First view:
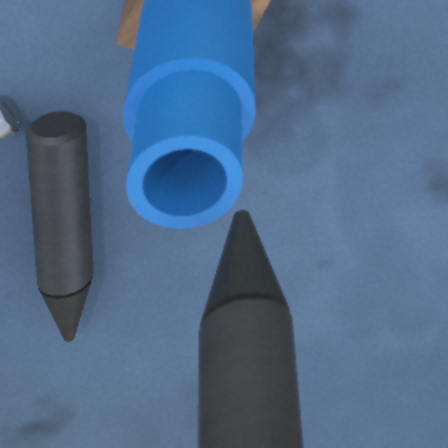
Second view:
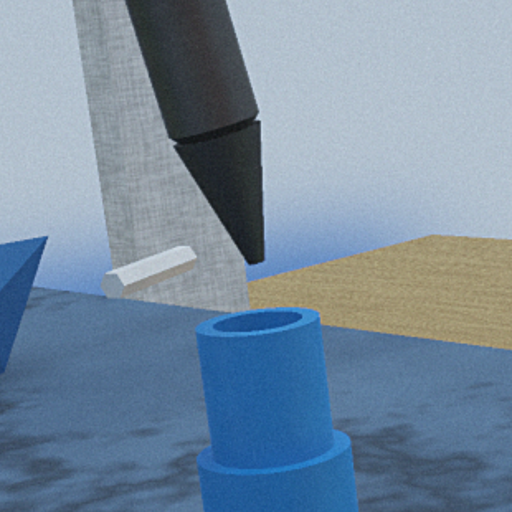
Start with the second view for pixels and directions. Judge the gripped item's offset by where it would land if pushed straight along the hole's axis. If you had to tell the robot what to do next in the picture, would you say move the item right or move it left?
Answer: I'd say move it left.
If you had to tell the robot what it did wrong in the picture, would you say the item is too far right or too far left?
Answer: I'd say it's too far right.
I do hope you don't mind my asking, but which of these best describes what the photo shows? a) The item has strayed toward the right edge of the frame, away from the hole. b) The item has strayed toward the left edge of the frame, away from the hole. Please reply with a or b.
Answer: a
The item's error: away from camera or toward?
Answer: Toward the camera.
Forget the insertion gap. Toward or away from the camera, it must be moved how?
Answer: Away from the camera
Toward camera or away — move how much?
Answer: 7.3 mm away from the camera.
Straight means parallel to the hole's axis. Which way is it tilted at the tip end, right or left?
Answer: right
